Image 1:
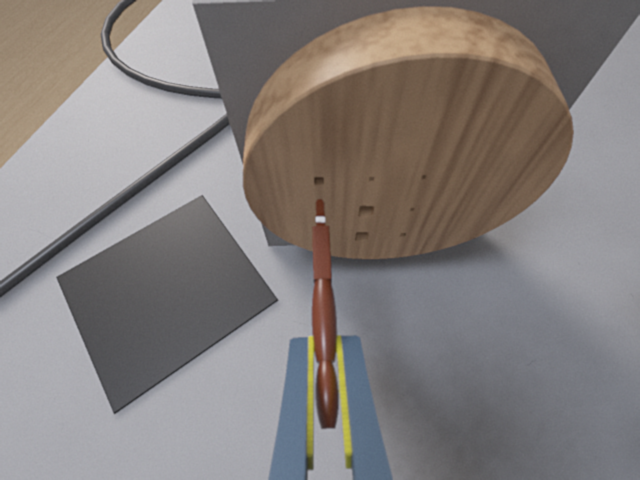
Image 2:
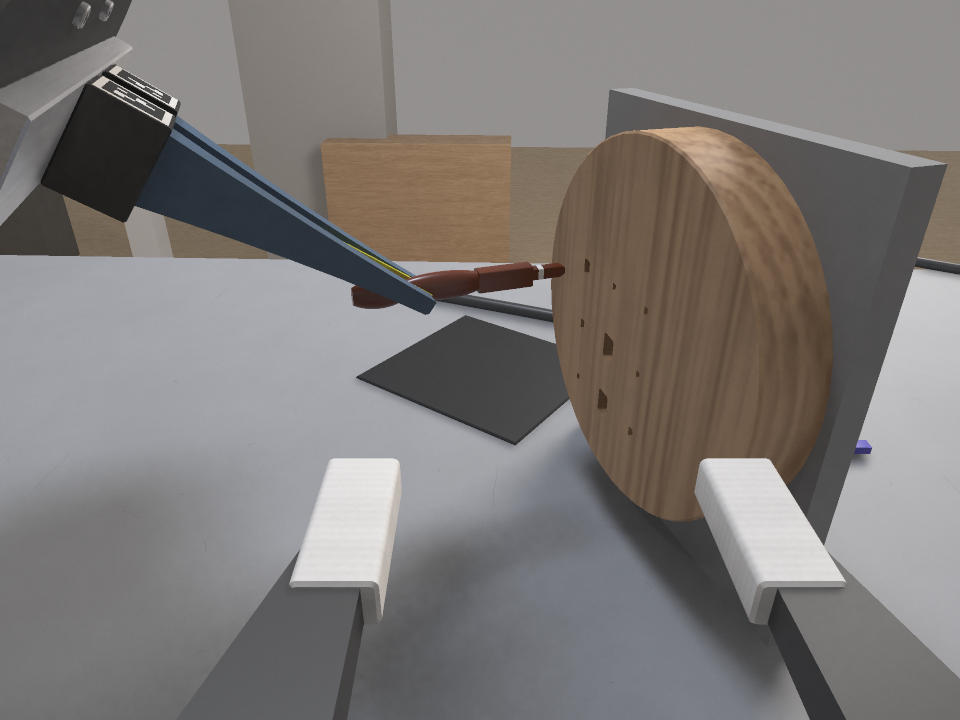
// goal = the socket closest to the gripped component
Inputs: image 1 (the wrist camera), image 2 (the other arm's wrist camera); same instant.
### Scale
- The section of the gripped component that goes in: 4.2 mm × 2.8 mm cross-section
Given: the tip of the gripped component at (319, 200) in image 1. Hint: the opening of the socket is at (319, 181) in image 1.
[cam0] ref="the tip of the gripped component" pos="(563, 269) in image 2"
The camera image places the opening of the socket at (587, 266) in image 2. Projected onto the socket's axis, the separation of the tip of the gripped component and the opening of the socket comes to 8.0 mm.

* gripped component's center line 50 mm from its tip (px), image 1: (325, 359)
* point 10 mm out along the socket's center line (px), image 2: (558, 270)
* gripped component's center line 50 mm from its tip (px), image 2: (407, 289)
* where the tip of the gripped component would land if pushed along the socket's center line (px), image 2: (587, 266)
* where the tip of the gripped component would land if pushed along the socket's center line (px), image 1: (319, 181)
